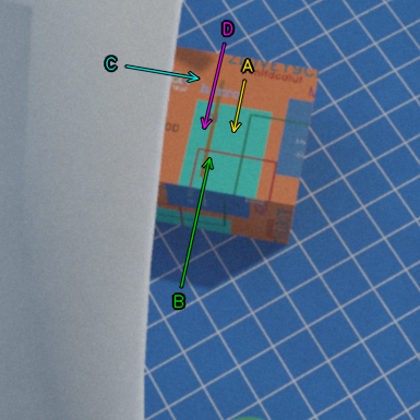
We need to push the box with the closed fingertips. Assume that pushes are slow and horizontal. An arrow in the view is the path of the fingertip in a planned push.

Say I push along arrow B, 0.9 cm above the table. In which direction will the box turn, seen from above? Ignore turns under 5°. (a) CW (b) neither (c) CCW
a
